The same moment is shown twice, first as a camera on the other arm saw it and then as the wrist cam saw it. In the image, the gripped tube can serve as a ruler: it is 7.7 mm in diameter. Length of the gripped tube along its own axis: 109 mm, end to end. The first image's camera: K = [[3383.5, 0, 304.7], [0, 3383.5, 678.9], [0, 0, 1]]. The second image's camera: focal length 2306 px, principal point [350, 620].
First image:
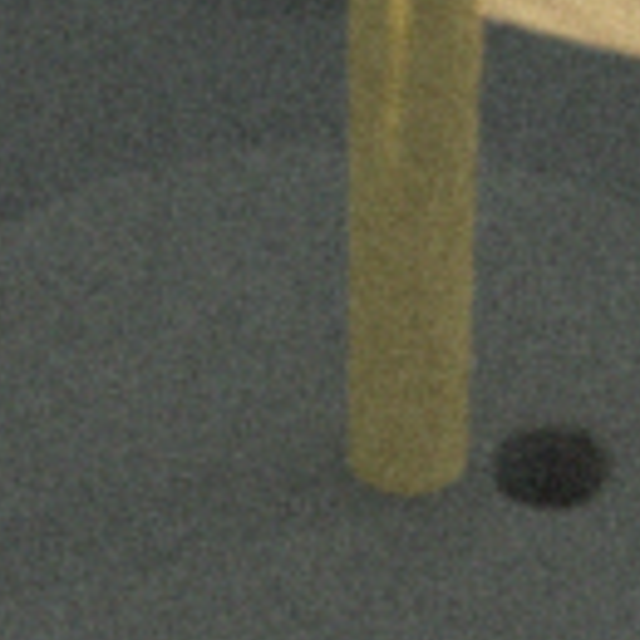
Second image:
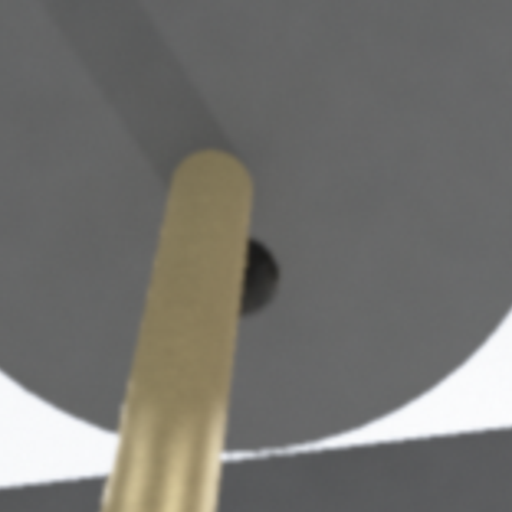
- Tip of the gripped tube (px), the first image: [407, 455]
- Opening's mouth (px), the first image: [549, 464]
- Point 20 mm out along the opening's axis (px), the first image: [563, 218]
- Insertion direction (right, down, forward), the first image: [0.01, 0.71, 0.71]
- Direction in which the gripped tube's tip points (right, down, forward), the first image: [0.01, 0.71, 0.71]
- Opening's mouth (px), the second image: [235, 276]
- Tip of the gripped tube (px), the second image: [212, 189]
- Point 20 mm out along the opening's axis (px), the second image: [226, 354]
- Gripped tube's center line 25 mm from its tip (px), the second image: [196, 282]
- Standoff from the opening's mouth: 0.9 mm
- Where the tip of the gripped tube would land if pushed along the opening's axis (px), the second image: [212, 186]
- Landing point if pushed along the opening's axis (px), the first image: [406, 464]

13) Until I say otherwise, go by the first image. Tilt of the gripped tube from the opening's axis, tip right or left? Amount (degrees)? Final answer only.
0°

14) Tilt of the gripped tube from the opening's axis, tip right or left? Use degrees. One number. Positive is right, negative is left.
0

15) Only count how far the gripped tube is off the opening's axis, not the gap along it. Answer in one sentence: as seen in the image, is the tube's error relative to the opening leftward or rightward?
Its error is leftward.

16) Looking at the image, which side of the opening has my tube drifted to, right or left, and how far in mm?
Left, 9.3 mm

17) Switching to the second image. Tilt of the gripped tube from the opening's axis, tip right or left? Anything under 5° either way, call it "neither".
neither
